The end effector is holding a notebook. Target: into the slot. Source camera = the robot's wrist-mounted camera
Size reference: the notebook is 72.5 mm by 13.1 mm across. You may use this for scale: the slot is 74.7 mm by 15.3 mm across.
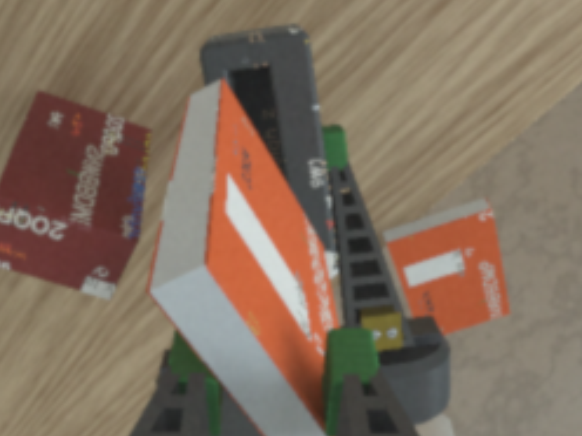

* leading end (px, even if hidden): (259, 174)
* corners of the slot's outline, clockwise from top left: (226, 71), (269, 65), (296, 250), (258, 255)
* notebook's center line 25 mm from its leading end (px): (262, 208)
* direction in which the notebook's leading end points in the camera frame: [-0.01, -0.64, 0.77]
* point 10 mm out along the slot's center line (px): (263, 172)
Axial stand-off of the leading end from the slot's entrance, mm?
Unclear at this size: probably 1 to 26 mm. A closer look would settle it.
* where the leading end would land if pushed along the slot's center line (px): (259, 156)
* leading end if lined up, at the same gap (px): (264, 183)
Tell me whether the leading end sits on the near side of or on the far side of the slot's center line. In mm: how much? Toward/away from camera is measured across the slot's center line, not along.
3 mm to the near side
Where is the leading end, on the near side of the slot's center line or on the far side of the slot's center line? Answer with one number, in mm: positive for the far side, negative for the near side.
-3
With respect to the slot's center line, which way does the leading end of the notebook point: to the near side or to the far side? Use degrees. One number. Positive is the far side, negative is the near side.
-7
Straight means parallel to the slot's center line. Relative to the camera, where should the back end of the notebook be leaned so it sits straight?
Toward the camera
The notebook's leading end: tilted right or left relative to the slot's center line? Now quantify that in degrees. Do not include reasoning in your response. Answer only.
1° left
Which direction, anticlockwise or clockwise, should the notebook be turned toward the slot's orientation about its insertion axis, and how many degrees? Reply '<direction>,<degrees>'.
clockwise,20
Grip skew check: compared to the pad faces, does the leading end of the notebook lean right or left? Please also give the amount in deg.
2° left
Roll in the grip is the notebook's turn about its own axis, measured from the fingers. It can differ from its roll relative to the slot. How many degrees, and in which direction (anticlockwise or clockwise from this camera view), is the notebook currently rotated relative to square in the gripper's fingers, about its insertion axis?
29°, anticlockwise
